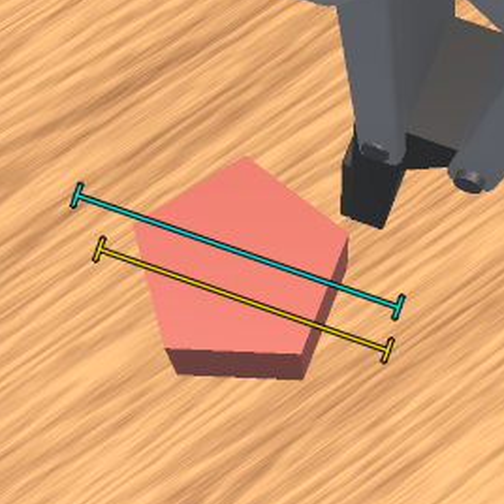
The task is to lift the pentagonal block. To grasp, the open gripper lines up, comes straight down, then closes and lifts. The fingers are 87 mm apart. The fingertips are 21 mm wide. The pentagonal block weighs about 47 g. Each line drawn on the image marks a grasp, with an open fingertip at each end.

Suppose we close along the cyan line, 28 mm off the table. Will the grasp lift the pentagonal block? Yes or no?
No
